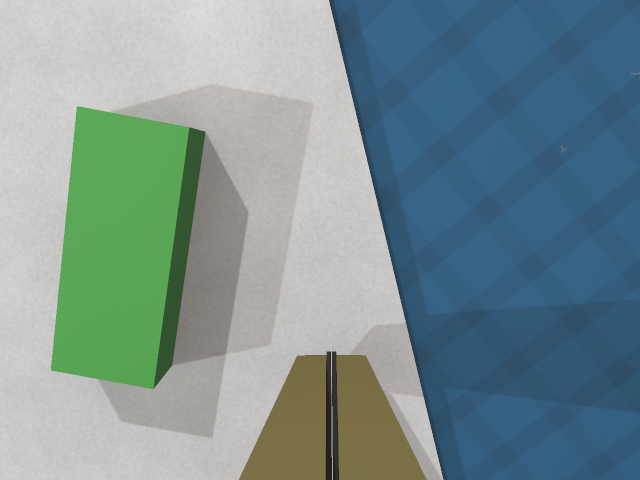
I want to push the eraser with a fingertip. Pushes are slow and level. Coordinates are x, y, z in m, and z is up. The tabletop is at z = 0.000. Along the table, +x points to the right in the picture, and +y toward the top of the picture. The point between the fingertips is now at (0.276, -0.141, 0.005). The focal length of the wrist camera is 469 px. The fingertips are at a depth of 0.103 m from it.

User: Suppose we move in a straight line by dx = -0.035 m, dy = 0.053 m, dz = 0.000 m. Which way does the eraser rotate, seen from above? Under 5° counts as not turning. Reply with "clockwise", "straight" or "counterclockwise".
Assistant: counterclockwise

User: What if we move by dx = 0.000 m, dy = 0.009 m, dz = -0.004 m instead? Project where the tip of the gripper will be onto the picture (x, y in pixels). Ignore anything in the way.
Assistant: (331, 325)
